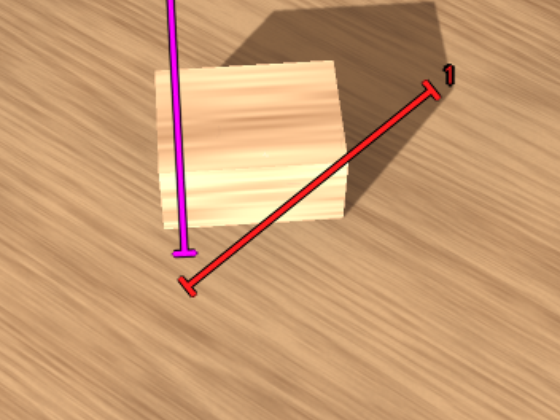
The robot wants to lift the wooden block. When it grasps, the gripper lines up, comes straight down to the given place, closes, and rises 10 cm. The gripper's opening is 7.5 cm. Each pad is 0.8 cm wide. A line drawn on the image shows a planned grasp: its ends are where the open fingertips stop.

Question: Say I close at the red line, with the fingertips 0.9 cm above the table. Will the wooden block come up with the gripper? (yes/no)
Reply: no
